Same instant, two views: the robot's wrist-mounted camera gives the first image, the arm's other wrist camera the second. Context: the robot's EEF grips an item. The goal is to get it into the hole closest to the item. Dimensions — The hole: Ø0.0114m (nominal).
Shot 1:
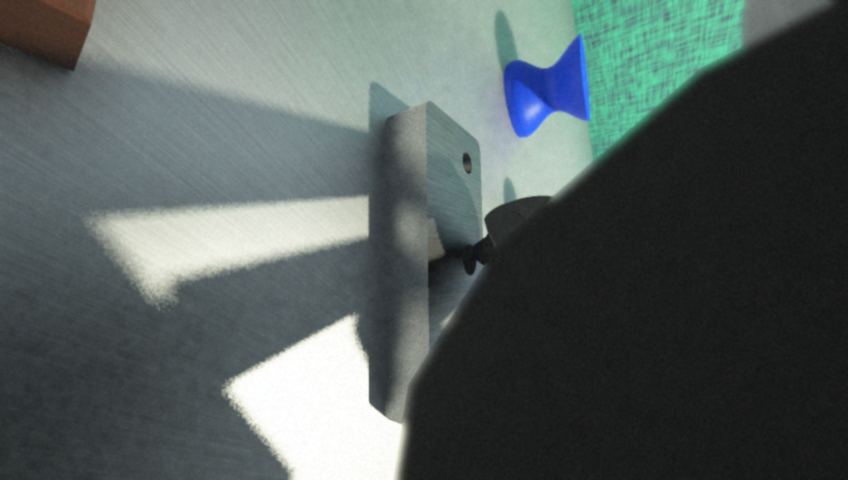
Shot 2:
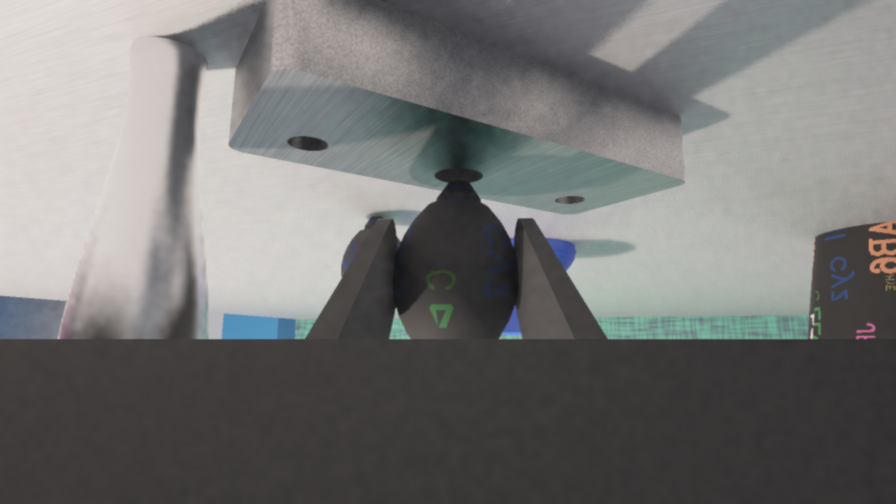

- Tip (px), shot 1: [476, 251]
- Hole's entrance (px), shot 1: [470, 259]
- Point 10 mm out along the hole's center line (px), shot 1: [497, 258]
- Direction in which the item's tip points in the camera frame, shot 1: [-0.78, -0.01, 0.63]
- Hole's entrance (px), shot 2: [458, 176]
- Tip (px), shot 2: [459, 185]
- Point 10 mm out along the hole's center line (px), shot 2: [458, 218]
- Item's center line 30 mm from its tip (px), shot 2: [454, 307]
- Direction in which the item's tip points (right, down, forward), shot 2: [0.04, -0.96, 0.28]
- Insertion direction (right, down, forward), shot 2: [0.01, -0.98, 0.18]
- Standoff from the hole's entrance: 0.05 cm
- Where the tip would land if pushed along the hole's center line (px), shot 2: [459, 183]
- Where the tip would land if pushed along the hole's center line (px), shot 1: [475, 251]

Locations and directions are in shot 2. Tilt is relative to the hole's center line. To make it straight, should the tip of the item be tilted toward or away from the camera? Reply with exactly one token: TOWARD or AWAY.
TOWARD

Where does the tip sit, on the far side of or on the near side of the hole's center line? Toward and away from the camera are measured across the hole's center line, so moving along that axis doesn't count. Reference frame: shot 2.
Far side

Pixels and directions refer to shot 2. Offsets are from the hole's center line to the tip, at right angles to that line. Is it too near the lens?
No

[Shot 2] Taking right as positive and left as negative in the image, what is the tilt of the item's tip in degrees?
2°

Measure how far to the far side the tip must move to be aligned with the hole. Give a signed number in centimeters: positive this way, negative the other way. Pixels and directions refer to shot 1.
-0.46

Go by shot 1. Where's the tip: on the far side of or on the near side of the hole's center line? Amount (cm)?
Far side, 0.46 cm
